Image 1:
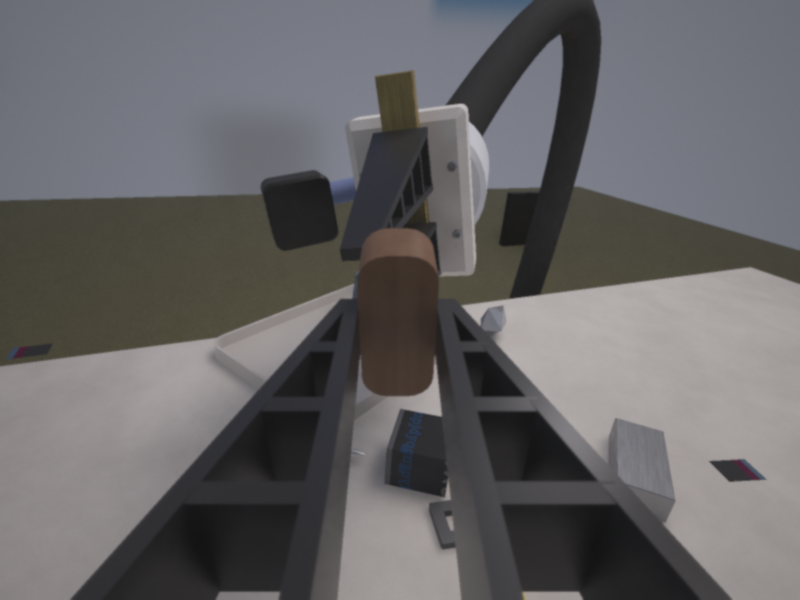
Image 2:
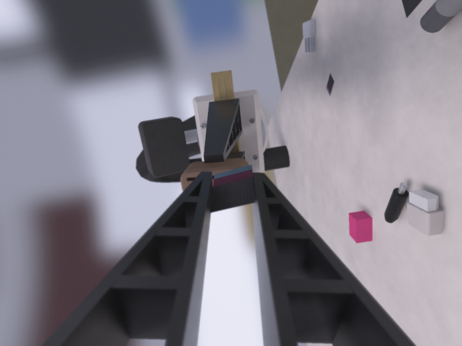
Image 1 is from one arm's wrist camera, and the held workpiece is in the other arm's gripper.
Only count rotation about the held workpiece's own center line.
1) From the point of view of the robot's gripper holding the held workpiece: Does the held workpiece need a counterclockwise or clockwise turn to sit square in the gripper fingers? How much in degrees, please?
Clockwise, 18°

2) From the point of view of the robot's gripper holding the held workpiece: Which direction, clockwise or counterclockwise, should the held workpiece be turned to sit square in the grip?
Clockwise
